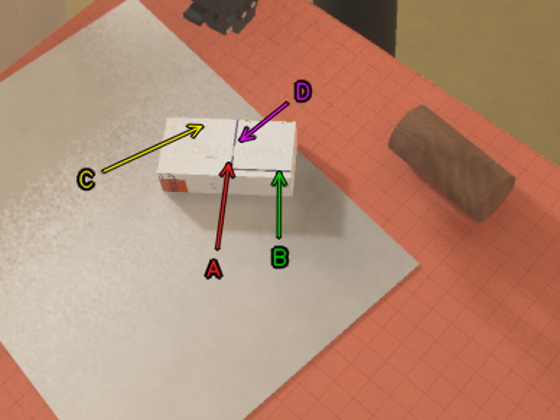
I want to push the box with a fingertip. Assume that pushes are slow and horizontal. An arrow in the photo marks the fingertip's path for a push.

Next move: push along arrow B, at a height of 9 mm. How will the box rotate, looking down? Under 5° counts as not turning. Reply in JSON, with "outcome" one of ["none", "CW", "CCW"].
{"outcome": "CCW"}
